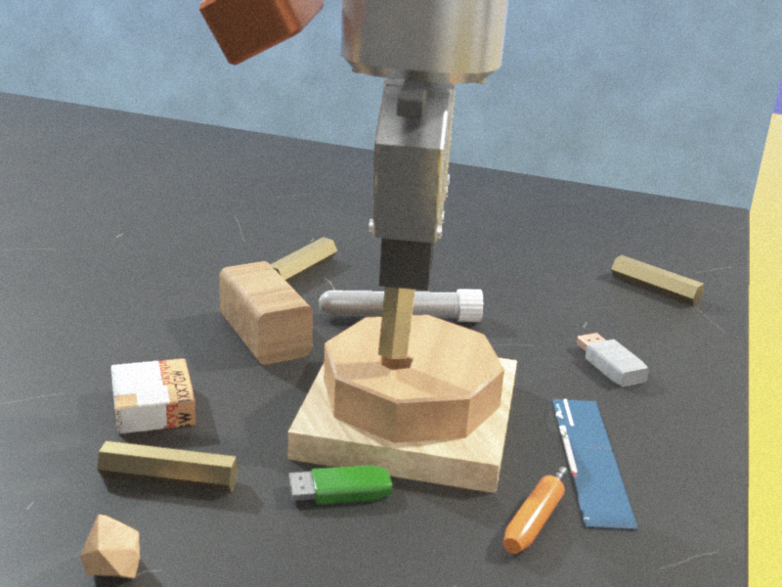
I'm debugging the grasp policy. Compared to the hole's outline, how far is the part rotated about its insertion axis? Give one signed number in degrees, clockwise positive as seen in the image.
-5°

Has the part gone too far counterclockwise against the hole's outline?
Yes

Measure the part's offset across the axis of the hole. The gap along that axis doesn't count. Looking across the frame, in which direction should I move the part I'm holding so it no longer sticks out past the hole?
To the right.

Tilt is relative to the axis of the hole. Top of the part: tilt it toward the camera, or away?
Toward

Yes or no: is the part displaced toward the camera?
Yes

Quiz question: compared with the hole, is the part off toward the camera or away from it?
Toward it

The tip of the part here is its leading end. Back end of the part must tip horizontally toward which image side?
Left

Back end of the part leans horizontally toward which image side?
Right

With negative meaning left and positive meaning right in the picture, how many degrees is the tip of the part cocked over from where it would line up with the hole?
-2°
